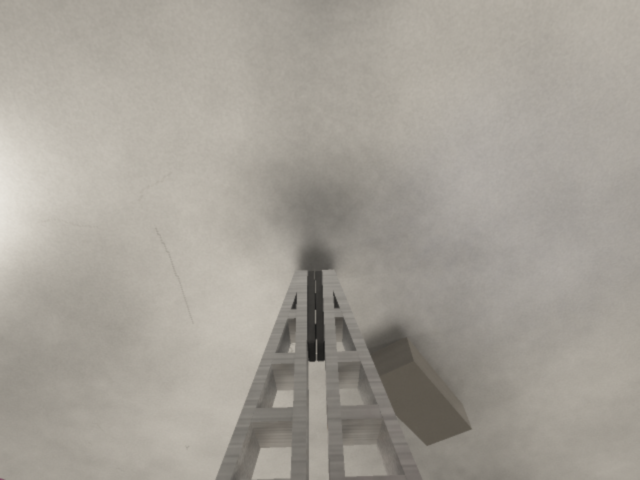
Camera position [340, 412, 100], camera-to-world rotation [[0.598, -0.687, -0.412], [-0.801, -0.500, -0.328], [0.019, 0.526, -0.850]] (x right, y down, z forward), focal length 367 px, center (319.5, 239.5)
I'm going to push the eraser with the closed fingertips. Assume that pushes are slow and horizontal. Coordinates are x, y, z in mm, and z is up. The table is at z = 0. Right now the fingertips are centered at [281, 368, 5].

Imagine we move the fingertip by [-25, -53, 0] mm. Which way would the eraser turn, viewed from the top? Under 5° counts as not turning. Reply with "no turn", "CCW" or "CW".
CCW

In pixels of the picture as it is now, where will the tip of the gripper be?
[385, 381]

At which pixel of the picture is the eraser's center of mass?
[417, 395]
